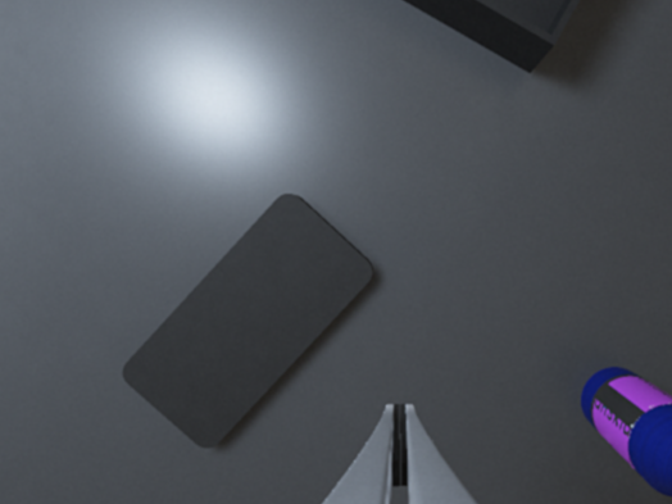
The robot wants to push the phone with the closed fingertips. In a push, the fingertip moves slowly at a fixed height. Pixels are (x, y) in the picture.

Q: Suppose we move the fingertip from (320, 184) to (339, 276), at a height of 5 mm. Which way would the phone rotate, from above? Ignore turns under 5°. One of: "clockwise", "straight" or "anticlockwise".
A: clockwise
